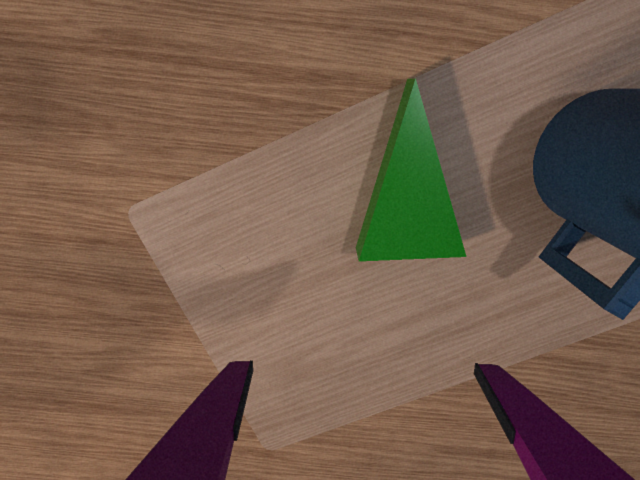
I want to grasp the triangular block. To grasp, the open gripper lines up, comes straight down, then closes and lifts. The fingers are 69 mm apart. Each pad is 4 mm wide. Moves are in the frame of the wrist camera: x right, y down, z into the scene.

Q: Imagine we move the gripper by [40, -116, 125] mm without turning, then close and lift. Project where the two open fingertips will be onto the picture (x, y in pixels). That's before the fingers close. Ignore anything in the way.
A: [352, 107] and [471, 109]

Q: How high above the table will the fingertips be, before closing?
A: 11 mm

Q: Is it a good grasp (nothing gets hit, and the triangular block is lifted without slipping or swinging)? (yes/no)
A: yes

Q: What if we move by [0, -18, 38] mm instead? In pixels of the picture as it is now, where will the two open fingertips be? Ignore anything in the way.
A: [266, 293] and [442, 296]

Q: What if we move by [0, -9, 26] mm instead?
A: [263, 321] and [451, 323]
